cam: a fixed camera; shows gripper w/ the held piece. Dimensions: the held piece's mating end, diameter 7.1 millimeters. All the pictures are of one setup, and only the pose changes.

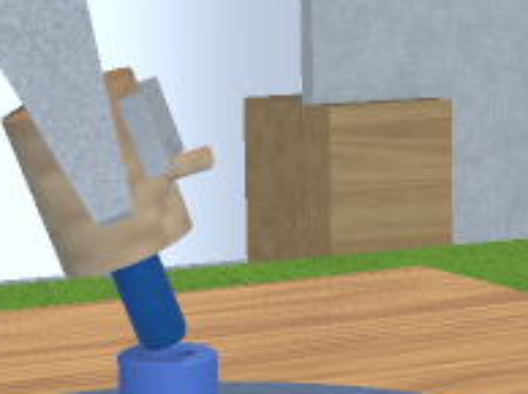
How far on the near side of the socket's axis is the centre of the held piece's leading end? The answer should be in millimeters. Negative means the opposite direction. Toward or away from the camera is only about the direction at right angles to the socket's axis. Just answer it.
-2
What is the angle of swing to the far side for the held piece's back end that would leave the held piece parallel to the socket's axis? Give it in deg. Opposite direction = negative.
6
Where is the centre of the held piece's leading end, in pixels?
x=165, y=341
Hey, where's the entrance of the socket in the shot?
x=167, y=352
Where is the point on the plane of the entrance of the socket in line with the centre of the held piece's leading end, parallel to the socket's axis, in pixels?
x=166, y=349

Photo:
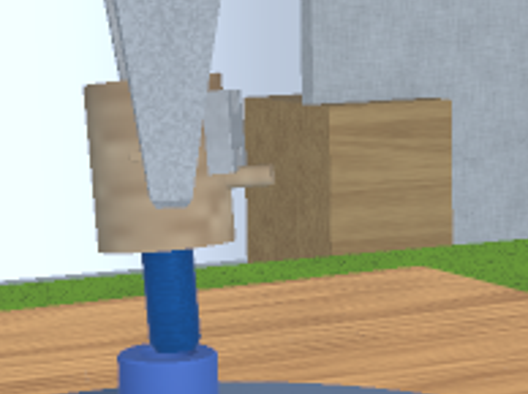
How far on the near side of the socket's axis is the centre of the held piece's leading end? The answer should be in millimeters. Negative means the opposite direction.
1
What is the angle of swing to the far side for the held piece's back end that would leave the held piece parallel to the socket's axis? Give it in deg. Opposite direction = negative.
-4
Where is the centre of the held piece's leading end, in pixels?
x=176, y=349
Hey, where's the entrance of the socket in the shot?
x=167, y=352
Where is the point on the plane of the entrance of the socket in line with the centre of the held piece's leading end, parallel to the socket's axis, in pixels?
x=176, y=352

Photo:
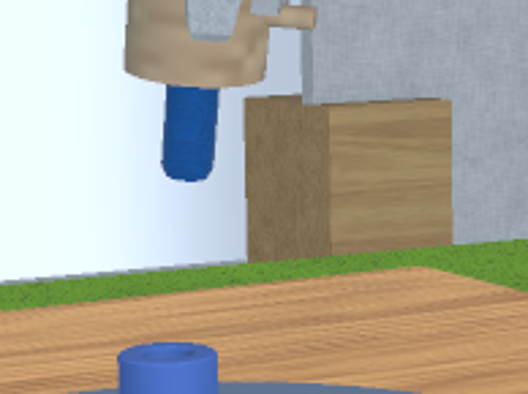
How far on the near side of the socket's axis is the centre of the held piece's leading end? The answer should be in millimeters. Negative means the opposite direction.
0
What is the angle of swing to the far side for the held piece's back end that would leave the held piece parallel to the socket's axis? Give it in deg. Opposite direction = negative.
10
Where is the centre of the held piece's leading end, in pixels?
x=186, y=175
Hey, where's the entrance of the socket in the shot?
x=167, y=352
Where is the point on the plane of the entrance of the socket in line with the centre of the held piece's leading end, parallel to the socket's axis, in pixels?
x=191, y=350

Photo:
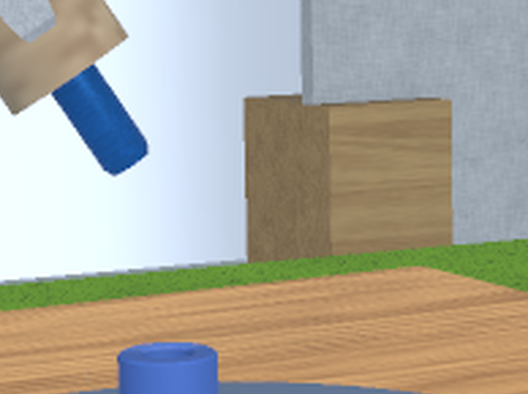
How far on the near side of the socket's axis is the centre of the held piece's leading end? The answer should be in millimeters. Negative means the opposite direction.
0
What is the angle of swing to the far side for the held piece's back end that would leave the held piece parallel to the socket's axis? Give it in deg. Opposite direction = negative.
2
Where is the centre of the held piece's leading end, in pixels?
x=131, y=164
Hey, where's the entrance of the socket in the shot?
x=167, y=352
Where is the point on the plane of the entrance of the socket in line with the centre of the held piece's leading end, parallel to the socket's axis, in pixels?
x=137, y=353

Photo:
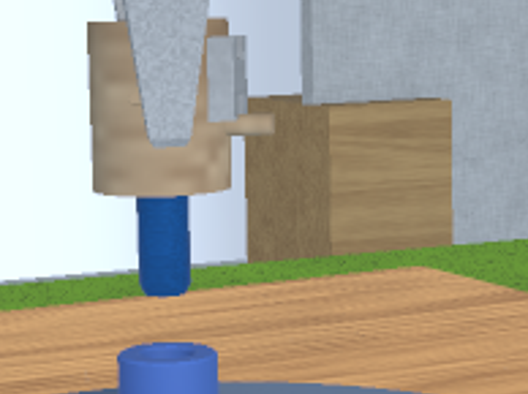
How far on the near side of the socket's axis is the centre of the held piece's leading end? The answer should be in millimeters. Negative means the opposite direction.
0
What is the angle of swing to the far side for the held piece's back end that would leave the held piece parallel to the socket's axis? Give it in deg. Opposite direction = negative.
0
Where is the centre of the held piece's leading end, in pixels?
x=165, y=293
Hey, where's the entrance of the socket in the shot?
x=167, y=352
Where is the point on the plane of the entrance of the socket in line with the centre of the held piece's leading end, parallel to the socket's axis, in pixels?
x=167, y=352

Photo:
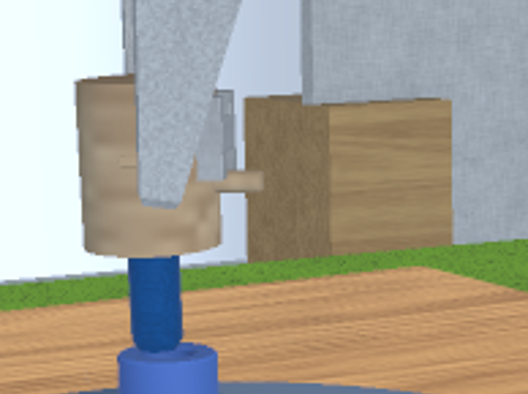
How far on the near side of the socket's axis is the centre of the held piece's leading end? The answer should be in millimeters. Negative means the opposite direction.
0
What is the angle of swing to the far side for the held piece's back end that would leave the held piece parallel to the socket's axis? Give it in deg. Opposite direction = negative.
2
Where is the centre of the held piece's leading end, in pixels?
x=157, y=347
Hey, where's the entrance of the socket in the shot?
x=167, y=352
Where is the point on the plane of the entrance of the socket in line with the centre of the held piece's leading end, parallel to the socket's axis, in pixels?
x=158, y=352

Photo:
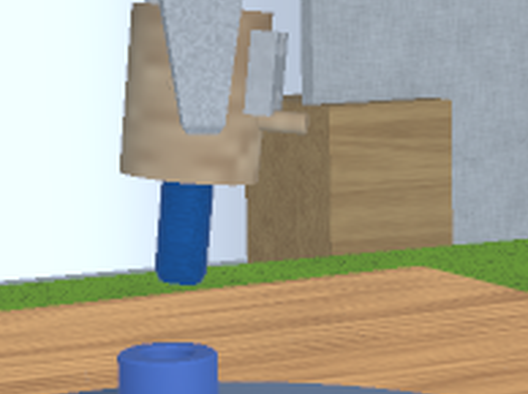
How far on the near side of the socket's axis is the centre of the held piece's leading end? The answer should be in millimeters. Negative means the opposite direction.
0
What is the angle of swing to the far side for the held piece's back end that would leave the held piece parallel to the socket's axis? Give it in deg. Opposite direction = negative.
-1
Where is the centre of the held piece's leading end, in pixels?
x=179, y=281
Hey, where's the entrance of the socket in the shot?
x=167, y=352
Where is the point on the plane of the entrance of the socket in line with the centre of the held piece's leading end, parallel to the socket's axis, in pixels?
x=181, y=351

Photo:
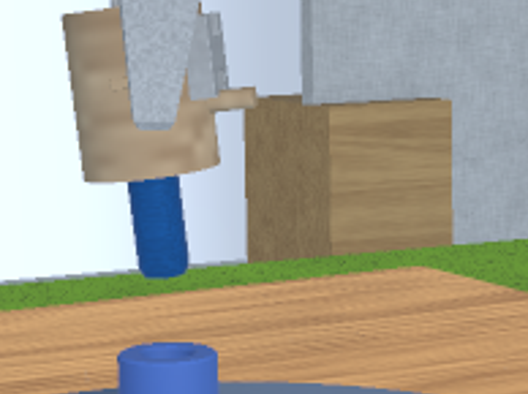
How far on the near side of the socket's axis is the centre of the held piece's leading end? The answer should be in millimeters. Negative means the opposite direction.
-2
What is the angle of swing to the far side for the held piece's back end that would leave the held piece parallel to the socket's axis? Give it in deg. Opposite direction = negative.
0
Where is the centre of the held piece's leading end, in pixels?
x=165, y=274
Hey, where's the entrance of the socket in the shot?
x=167, y=352
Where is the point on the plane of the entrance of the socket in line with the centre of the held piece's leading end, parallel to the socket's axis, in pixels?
x=167, y=349
